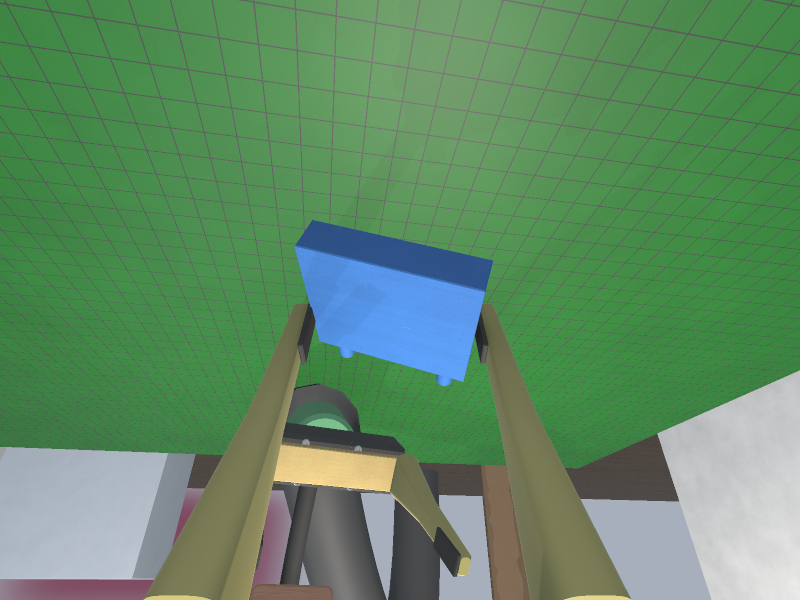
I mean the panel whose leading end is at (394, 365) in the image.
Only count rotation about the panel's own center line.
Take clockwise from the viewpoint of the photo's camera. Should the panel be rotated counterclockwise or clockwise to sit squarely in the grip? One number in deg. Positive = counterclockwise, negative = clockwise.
18
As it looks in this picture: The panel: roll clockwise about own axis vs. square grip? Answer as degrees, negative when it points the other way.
18
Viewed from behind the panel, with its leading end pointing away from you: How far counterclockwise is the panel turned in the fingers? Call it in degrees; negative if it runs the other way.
-18
